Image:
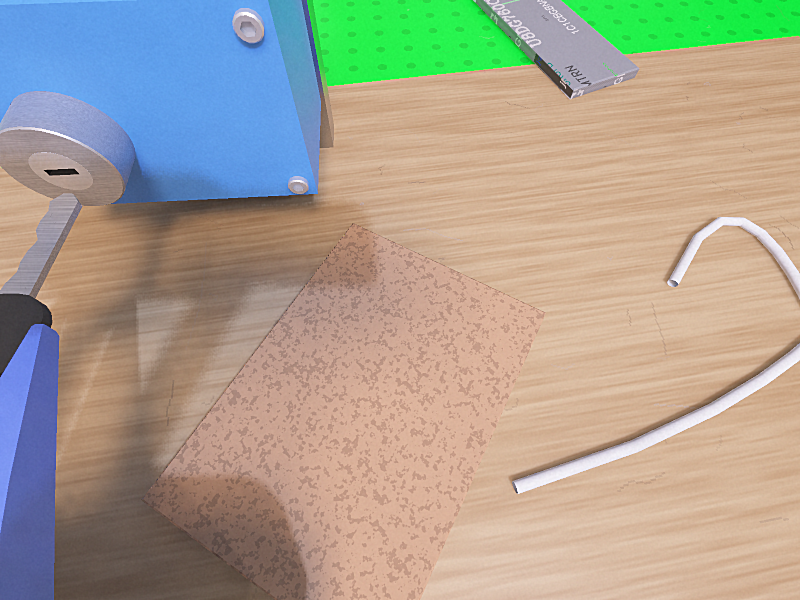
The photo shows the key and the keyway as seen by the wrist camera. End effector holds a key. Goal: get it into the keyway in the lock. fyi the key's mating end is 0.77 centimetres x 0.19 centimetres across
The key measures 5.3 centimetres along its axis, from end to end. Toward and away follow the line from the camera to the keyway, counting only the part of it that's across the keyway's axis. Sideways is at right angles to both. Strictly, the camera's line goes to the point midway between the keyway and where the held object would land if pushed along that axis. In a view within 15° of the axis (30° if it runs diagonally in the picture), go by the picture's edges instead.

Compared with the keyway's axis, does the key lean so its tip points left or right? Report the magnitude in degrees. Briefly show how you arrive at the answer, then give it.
Tip at (70, 195)
30 mm back along its center line: (20, 289)
If it were straight, that would be at (32, 291)
The difference has a component of 12.9 px left
At about 5.57 px/mm, that's 12.9 / 5.57 = 2.3 mm
Its tail end leans asin(2.3 / 30) = 4° that way, so its tip points right
So: right, 4°

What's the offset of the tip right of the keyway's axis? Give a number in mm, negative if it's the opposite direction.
+3.5

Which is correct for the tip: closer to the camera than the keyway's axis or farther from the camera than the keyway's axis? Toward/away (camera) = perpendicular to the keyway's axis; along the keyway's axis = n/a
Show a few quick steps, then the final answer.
Tip at (70, 195), keyway at (61, 172)
Gap along the axis ≈ 3.7 mm
Pushed straight in, it lands at (74, 185)
Its miss has a component of 7.9 px farther from the camera
Scale that way ≈ 2.14 px/mm
Offset = 7.9 / 2.14 = 3.7 mm
So: farther
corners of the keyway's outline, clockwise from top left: (43, 169), (74, 168), (79, 174), (49, 175)
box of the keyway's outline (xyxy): [43, 168, 79, 175]
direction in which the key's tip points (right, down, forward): [0.00, -0.87, 0.49]
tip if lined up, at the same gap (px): (57, 182)
